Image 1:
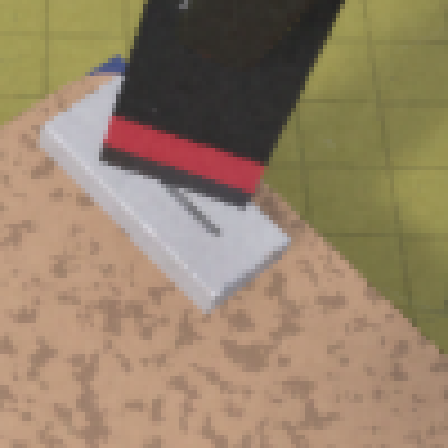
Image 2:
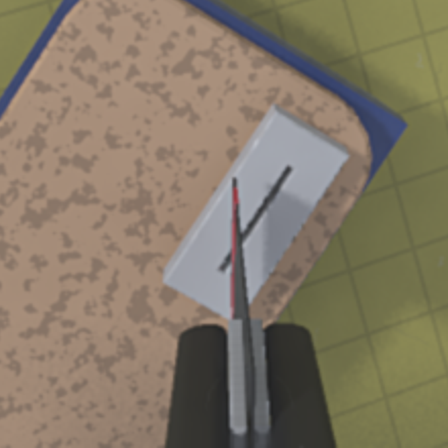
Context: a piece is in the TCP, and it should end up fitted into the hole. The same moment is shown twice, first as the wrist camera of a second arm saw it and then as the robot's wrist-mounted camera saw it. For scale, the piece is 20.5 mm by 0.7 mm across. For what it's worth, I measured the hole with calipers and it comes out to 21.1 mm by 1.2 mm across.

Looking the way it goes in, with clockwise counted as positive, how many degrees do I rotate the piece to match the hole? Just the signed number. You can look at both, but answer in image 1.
+32

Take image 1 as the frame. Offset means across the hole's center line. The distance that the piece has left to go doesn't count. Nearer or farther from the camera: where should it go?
farther

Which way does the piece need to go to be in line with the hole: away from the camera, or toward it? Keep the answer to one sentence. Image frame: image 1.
It needs to go away from the camera.

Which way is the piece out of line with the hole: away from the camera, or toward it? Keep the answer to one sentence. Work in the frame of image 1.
It is out of line toward the camera.
